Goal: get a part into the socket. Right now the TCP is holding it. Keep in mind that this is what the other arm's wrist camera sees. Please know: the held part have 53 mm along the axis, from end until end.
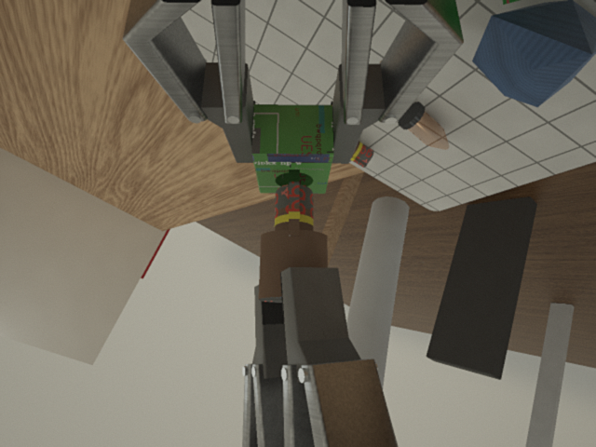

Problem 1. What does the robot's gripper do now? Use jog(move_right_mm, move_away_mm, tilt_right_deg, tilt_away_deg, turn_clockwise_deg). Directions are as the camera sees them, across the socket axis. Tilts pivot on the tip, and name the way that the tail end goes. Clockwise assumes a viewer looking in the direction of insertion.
jog(0.0, 0.0, 0, 0, 0)
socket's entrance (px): [294, 180]
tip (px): [294, 192]
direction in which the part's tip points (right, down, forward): [0.01, -0.95, 0.31]
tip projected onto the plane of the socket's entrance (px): [294, 180]
